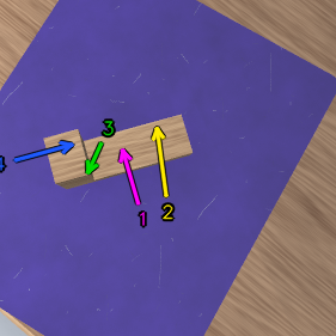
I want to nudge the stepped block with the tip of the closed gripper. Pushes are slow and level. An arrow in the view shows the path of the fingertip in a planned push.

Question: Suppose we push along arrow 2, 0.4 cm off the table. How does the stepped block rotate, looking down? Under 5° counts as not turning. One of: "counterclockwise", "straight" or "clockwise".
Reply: counterclockwise
